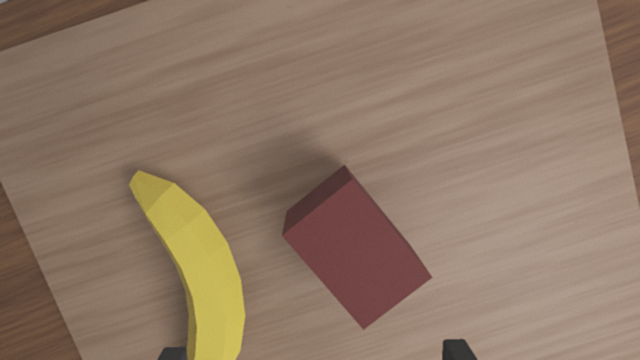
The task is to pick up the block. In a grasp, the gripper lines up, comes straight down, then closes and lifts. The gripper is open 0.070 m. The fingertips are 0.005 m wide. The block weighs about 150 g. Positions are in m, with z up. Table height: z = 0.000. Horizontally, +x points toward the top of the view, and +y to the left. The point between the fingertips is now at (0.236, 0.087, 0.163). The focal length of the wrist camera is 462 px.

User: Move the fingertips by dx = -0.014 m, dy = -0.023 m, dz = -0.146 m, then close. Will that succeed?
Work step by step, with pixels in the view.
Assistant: Open fingertips: (291, 242) and (409, 239)
Their height above the table: 0.017 m
Way in: clear.
The fingers overlap it by 0.036 m from their tips.
Width at the pads: 0.062 m
Once gripped, the pads press on it about 25° from head-on.
Weight: about 150 g
Center of mass: (353, 241), 0.005 m horizontally from the middle of where it's gripped
The pads can hold that.
Answer: Yes
